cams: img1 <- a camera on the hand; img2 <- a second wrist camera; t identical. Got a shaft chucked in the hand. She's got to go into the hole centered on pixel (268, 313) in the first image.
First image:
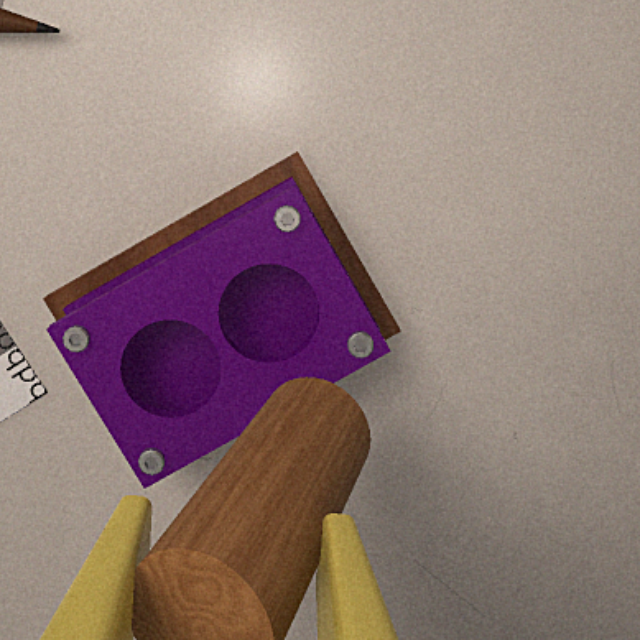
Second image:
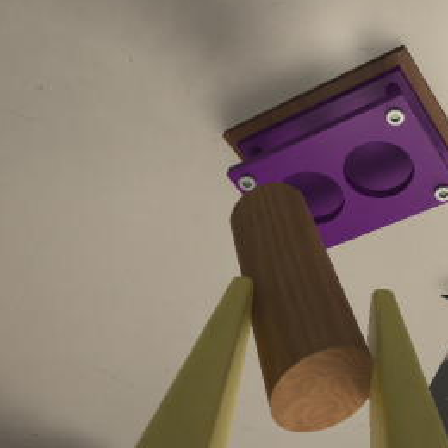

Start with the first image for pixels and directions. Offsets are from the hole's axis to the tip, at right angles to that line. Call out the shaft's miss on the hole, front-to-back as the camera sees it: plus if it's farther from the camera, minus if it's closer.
+18 mm
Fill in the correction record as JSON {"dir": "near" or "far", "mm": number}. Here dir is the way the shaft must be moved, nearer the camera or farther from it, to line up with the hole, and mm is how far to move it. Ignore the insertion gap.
{"dir": "near", "mm": 18}
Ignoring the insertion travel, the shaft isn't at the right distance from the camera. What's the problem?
It's too far from the camera.
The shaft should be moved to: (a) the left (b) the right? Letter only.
a
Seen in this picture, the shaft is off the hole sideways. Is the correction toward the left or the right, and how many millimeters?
Toward the left, 8 mm
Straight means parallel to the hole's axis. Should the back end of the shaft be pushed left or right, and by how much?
Right, 22°
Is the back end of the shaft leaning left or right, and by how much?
Left, 22°
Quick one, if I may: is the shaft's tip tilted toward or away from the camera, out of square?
Toward
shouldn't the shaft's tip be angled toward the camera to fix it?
no
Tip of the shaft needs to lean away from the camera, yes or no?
Yes
